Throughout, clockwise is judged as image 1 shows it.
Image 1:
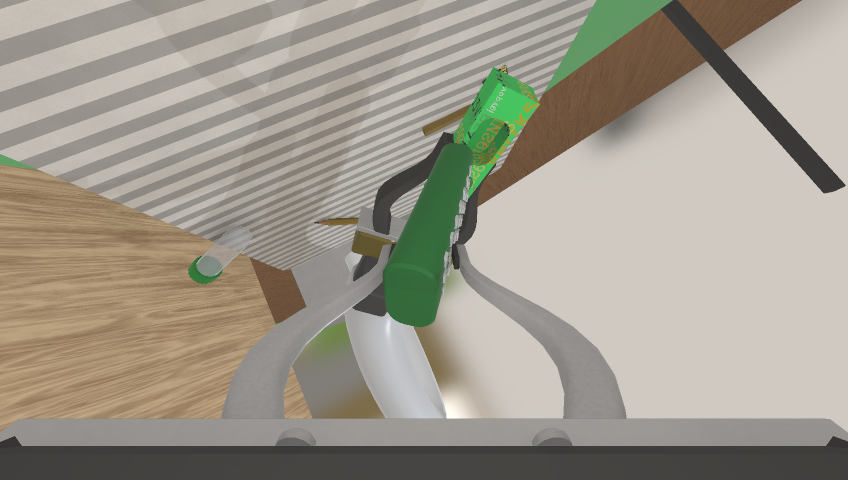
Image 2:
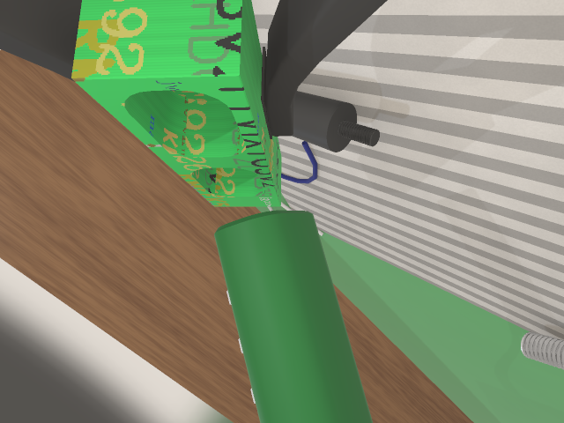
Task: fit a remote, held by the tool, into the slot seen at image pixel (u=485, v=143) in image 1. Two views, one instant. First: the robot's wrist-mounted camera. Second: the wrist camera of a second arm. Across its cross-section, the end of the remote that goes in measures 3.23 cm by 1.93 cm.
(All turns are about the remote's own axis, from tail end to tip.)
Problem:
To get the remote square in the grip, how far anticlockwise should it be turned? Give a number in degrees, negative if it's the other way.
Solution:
1
